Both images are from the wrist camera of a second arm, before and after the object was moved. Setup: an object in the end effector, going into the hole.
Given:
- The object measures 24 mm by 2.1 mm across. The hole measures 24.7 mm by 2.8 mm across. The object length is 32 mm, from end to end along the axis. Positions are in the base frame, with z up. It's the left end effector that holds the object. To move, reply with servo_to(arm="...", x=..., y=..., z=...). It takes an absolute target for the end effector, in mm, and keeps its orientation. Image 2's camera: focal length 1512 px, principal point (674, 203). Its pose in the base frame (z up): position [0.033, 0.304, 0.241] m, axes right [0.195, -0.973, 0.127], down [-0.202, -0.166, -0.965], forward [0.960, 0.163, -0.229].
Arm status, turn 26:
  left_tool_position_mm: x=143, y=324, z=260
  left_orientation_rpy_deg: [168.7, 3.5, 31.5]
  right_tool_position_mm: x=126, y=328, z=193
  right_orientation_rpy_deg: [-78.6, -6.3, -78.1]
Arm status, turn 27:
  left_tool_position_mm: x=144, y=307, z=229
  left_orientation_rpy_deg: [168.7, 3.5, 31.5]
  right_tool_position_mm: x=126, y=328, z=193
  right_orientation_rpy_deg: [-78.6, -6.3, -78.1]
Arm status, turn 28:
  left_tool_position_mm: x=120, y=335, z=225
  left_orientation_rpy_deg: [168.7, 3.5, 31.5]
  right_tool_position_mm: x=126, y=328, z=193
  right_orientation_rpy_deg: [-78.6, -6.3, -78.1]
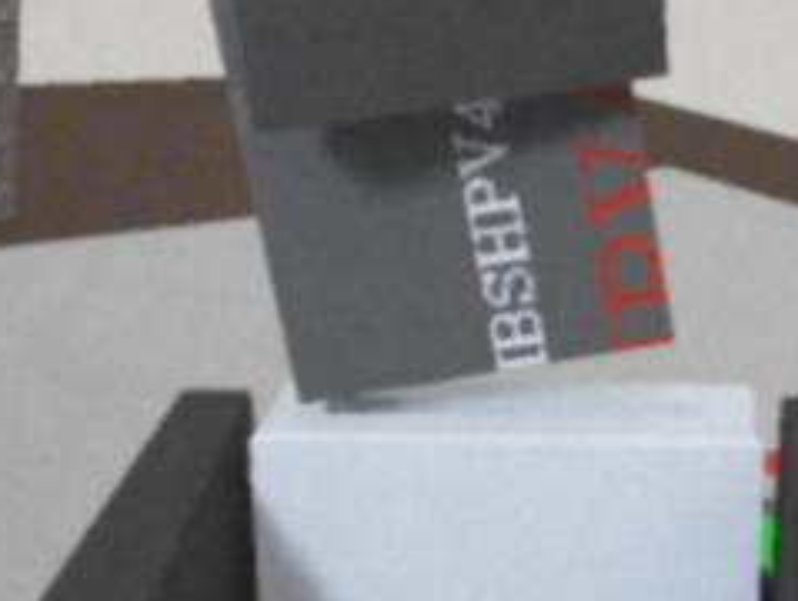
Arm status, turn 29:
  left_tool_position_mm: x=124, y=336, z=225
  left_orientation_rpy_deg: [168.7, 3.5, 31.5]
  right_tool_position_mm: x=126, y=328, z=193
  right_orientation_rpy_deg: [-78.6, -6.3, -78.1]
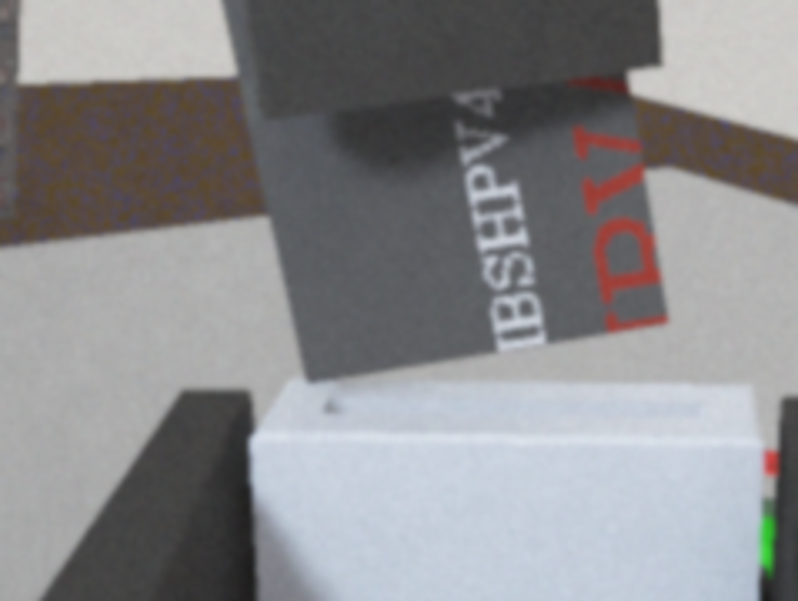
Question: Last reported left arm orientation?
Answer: [168.7, 3.5, 31.5]

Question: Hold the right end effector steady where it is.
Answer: servo_to(arm="right", x=126, y=328, z=193)
